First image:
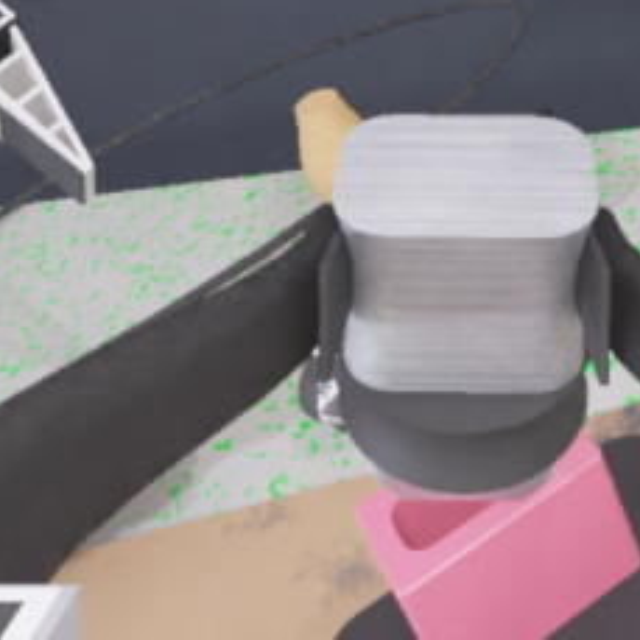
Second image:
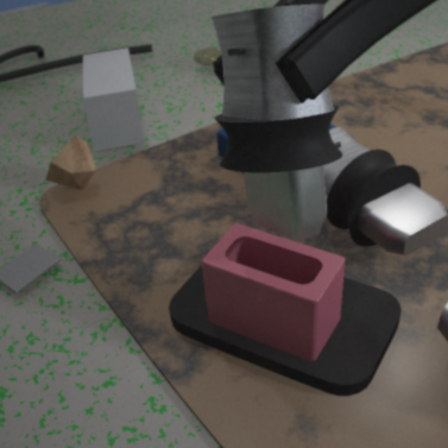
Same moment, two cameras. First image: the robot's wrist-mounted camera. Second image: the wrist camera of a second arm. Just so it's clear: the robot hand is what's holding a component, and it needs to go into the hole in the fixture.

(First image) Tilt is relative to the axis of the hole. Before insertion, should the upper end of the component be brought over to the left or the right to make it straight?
left

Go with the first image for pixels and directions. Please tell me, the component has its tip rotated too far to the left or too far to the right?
Too far to the left.

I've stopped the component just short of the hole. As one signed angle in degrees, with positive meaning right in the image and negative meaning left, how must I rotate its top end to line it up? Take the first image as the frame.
-15°

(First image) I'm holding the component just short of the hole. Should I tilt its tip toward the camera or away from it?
Toward the camera.

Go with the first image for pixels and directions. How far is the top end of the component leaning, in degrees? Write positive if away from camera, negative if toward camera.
-15°

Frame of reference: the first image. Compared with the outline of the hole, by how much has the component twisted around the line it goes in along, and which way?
Clockwise, 28°.

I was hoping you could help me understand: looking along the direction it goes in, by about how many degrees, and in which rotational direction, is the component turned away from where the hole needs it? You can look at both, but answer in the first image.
28° clockwise

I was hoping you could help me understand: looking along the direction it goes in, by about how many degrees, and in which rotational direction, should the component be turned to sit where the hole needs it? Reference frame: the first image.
28° counterclockwise

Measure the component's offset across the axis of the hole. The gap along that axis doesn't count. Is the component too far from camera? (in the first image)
No

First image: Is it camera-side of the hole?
Yes.
